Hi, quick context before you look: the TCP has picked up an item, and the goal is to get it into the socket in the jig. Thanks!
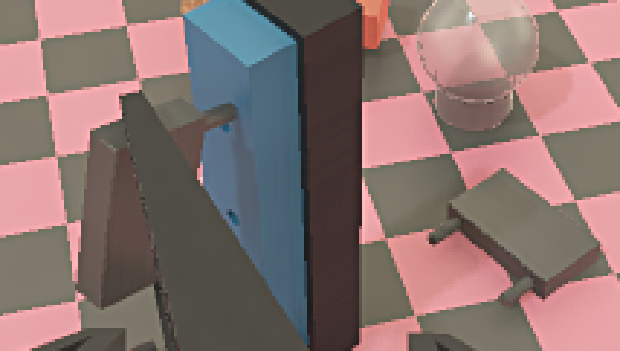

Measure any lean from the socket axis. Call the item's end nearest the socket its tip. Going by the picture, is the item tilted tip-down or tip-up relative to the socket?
tip-down
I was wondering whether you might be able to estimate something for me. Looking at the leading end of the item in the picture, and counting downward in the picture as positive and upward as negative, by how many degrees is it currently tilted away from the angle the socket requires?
+4.9°
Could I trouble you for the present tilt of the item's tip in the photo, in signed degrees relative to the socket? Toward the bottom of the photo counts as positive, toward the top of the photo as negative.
+4.9°
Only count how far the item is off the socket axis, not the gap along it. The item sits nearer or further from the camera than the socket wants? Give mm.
Nearer, 9.8 mm.
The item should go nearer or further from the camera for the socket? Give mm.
Further, 9.8 mm.
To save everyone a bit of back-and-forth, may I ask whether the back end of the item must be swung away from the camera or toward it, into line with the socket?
Away
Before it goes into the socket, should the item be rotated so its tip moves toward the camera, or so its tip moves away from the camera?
It should be rotated so its tip moves toward the camera.
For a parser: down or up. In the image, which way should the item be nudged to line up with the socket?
down
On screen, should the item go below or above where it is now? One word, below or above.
below
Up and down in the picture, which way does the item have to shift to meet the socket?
Down
